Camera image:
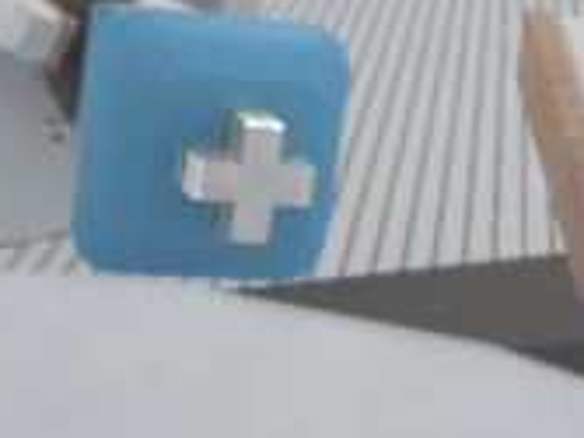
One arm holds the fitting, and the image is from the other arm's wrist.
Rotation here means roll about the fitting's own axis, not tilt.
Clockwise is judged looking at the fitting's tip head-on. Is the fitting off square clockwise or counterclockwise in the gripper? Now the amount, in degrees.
Counterclockwise, 17 deg
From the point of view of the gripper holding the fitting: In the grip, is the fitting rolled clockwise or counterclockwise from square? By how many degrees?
Clockwise, 17 deg
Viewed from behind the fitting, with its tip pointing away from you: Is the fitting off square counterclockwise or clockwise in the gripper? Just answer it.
Clockwise
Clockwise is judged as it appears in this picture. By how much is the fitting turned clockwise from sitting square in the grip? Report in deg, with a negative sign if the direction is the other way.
-17
